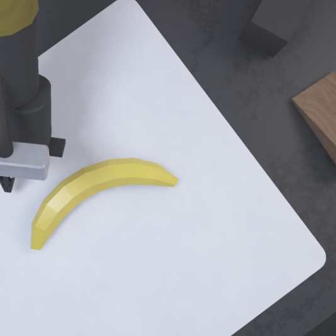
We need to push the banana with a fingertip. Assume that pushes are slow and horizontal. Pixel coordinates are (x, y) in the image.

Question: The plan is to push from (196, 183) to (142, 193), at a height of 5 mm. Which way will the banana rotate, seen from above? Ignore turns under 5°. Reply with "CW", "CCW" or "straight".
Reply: straight
